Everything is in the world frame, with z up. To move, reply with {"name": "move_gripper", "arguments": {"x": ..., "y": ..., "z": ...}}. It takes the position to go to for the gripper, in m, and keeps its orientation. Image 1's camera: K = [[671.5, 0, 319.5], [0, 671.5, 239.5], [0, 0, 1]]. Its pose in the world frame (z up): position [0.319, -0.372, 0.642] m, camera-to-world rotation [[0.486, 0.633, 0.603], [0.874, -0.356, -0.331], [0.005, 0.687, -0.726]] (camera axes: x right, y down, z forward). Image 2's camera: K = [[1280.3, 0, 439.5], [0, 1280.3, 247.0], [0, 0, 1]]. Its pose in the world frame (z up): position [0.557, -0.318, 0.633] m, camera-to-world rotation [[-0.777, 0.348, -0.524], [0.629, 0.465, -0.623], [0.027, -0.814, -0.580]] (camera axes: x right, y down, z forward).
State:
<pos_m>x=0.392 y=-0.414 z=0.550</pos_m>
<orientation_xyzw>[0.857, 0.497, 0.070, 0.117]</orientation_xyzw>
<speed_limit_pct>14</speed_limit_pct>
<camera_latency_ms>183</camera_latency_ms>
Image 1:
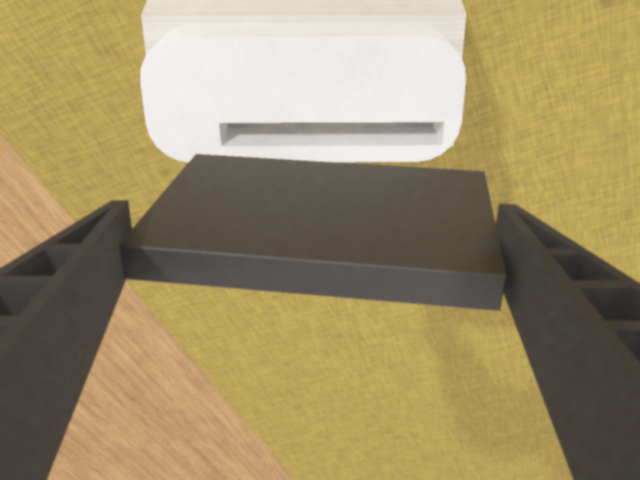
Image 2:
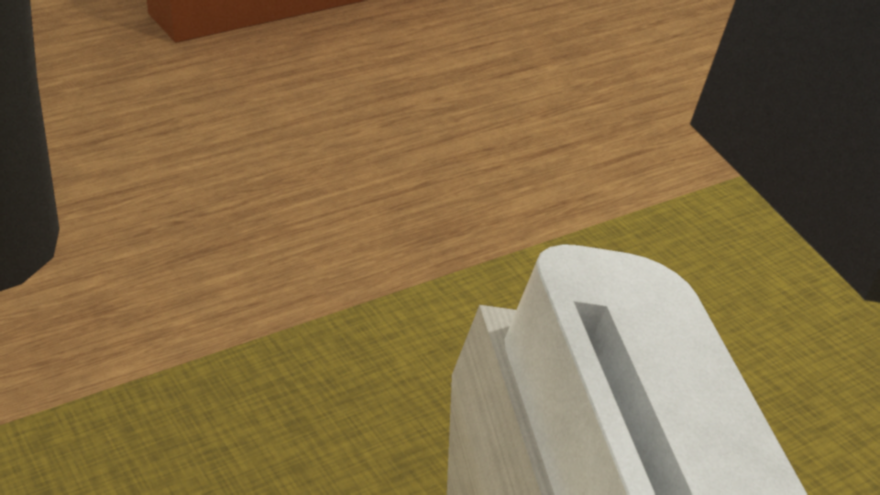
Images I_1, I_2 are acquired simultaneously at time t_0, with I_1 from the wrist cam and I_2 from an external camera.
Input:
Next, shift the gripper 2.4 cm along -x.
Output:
{"name": "move_gripper", "arguments": {"x": 0.368, "y": -0.414, "z": 0.550}}

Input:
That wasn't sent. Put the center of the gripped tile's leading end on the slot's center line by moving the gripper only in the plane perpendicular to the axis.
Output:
{"name": "move_gripper", "arguments": {"x": 0.397, "y": -0.417, "z": 0.552}}
